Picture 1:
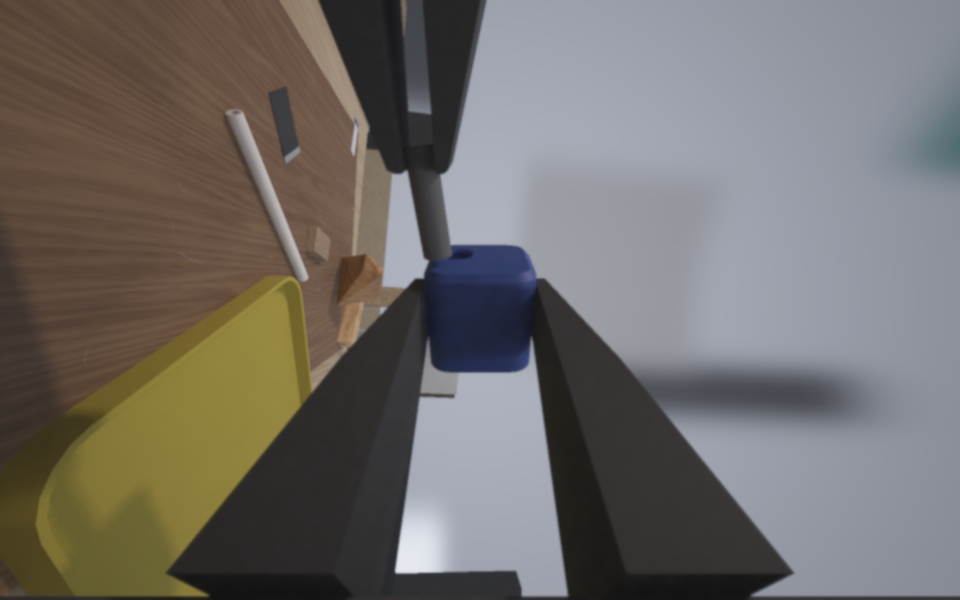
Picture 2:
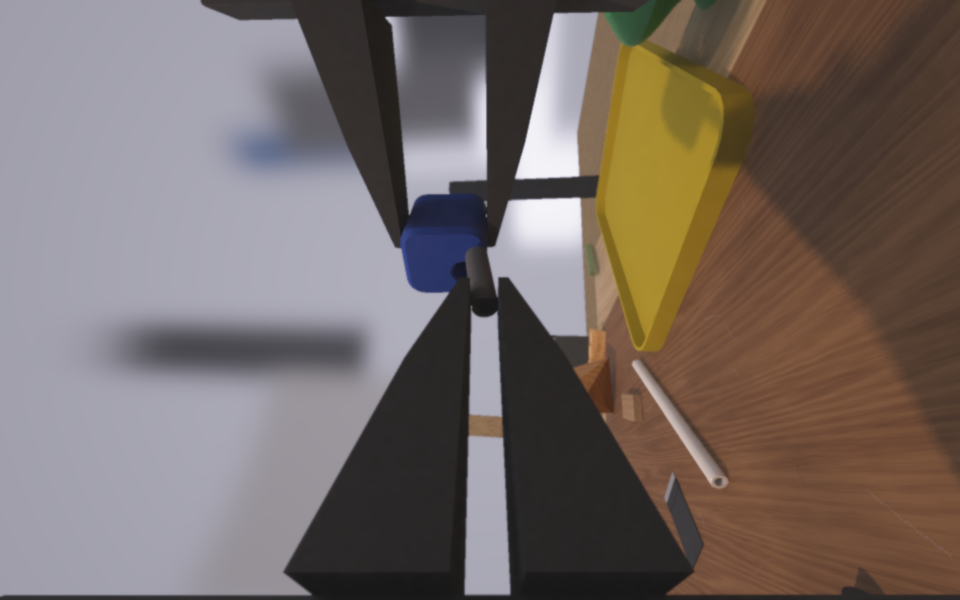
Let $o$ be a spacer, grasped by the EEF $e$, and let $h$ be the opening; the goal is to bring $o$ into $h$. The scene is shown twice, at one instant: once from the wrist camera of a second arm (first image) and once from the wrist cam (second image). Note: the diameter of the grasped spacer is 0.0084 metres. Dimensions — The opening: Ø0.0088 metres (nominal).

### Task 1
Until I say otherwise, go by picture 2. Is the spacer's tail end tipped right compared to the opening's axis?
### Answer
yes
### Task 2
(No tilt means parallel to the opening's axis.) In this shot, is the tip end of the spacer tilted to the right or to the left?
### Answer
It's tilted to the left.
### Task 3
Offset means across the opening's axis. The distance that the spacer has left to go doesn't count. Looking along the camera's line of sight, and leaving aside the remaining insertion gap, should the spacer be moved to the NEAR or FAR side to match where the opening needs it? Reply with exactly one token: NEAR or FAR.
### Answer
FAR
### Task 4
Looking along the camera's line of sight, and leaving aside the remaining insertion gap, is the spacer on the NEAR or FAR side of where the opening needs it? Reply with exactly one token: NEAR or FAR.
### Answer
NEAR
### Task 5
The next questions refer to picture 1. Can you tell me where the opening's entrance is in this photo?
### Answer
[457, 254]
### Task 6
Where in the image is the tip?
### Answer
[437, 255]
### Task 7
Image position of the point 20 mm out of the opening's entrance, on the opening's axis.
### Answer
[455, 188]
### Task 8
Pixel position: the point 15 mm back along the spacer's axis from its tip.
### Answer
[428, 202]
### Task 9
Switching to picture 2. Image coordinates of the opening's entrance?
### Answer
[464, 272]
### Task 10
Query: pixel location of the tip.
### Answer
[476, 256]
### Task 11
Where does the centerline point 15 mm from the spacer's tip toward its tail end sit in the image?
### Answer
[480, 280]
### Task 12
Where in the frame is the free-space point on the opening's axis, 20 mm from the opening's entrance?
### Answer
[461, 305]
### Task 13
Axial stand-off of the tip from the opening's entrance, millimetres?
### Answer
3 mm
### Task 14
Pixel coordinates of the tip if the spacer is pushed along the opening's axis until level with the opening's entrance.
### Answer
[476, 252]
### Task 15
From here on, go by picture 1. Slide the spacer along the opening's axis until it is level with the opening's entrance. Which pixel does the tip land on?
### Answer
[438, 263]
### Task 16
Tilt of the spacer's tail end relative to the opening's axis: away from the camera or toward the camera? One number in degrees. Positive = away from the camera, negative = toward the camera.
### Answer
1
